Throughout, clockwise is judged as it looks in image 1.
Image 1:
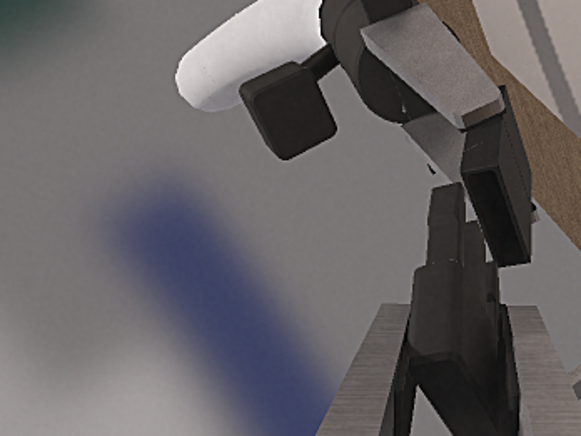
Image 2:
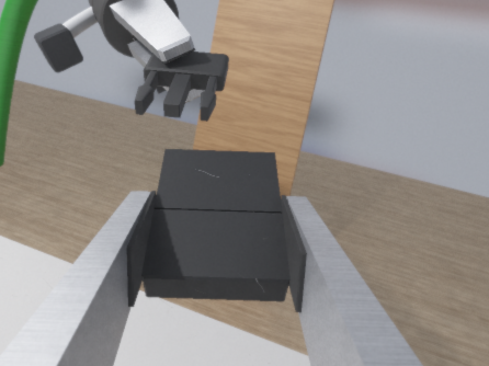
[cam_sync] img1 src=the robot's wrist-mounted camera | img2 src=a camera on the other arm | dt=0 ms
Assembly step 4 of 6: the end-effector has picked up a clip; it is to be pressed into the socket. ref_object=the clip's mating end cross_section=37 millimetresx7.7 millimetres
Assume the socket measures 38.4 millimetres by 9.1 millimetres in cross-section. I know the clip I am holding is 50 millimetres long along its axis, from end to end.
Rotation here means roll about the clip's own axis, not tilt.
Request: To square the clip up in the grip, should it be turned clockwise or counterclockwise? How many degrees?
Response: Clockwise, 19°

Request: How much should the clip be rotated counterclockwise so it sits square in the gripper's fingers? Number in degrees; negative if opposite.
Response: -19
